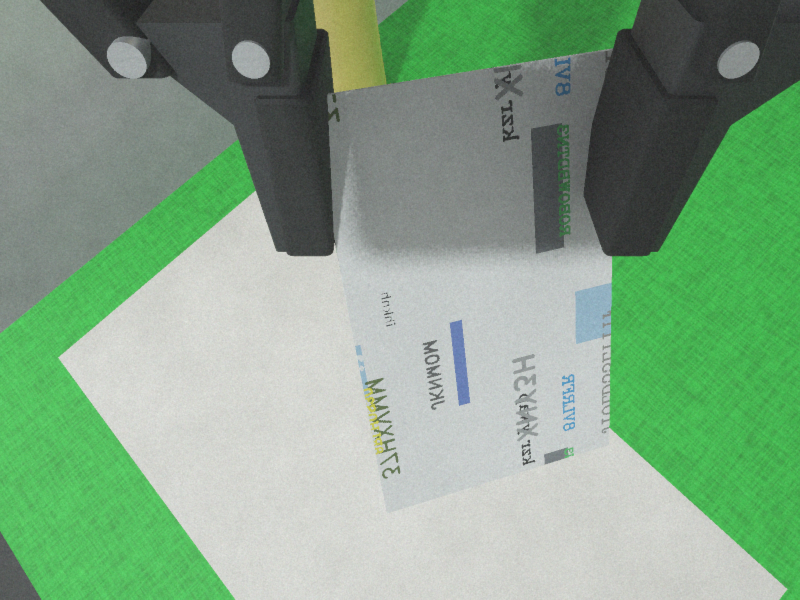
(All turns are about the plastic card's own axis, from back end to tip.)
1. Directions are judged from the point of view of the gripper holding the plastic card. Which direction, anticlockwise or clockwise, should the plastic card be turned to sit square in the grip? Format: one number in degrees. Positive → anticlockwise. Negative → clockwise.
-15
